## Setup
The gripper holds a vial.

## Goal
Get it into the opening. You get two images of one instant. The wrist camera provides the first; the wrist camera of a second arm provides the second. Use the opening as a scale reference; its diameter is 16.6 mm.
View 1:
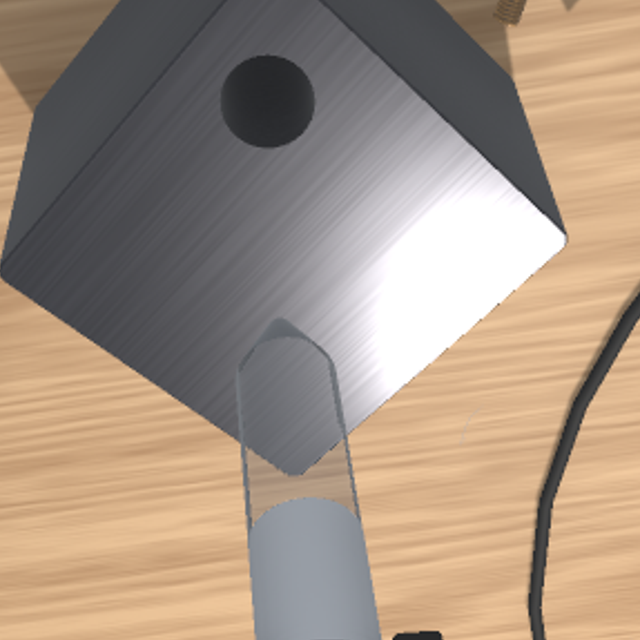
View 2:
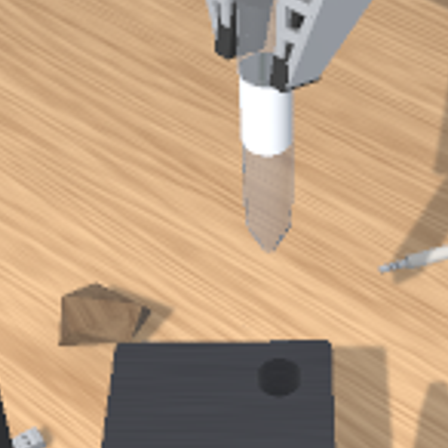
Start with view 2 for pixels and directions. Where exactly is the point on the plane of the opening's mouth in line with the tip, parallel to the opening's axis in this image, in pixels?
(276, 380)
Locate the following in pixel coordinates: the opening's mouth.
(279, 377)
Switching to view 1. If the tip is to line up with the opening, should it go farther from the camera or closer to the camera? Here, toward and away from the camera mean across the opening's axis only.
Closer
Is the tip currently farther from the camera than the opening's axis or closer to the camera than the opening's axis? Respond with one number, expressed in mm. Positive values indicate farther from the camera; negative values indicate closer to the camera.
2
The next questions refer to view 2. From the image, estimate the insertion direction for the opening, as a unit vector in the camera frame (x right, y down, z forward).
[0.02, 0.62, 0.79]
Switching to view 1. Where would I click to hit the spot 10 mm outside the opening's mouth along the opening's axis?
(268, 129)
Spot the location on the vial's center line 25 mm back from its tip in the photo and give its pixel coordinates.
(293, 439)
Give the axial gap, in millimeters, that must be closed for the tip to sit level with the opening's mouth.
67 mm
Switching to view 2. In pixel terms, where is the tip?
(269, 248)
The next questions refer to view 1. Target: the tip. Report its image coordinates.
(279, 328)
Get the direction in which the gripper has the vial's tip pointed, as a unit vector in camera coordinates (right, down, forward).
[-0.09, -0.72, 0.69]
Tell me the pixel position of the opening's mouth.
(267, 102)
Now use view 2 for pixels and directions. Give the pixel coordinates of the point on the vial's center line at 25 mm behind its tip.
(268, 189)
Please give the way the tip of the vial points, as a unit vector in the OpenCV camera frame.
[0.00, 0.59, 0.81]
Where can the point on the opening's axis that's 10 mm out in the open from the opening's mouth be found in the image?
(278, 360)
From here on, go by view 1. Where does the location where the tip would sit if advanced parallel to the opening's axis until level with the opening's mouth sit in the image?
(269, 112)
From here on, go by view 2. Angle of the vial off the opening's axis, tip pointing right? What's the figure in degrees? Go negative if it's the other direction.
-1
